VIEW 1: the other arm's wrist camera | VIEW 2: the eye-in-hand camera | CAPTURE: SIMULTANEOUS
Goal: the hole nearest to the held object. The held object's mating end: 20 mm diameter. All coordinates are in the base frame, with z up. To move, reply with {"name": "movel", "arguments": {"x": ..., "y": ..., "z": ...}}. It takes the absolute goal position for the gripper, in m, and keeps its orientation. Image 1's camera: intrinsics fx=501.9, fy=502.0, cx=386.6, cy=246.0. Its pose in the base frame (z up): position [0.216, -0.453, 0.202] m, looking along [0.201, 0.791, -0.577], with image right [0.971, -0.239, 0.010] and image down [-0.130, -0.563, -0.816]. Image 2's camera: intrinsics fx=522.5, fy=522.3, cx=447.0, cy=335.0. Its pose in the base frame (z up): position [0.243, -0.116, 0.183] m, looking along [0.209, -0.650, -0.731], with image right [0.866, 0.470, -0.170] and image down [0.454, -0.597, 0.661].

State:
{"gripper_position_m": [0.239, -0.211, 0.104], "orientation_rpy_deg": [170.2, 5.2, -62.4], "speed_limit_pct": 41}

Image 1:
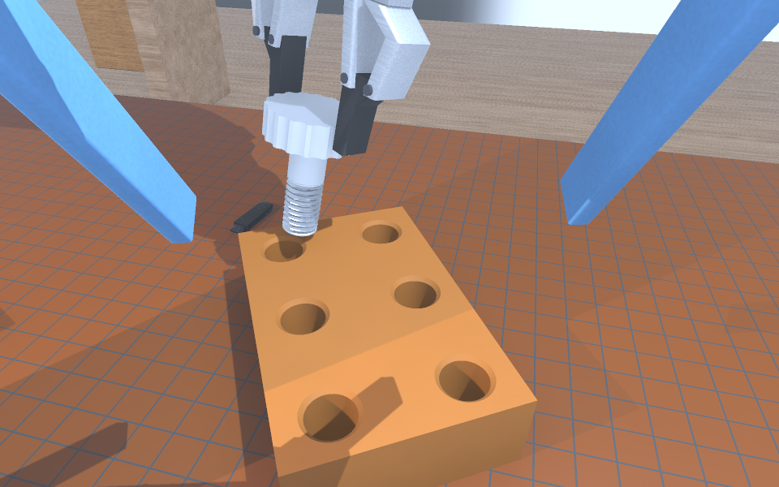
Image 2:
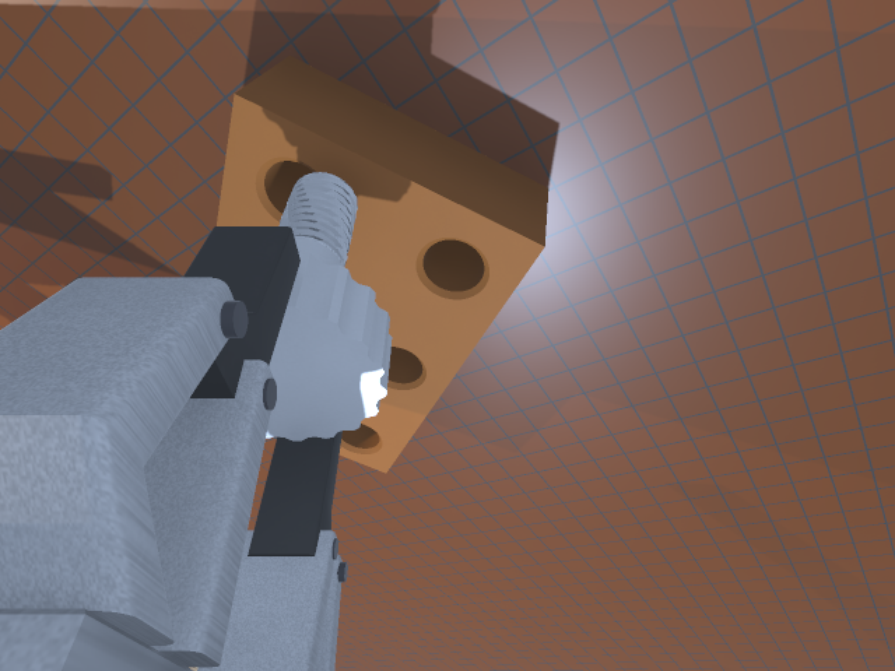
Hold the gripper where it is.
{"name": "movel", "arguments": {"x": 0.239, "y": -0.211, "z": 0.104}}
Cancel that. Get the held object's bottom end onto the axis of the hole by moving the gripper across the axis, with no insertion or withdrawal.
{"name": "movel", "arguments": {"x": 0.229, "y": -0.220, "z": 0.104}}
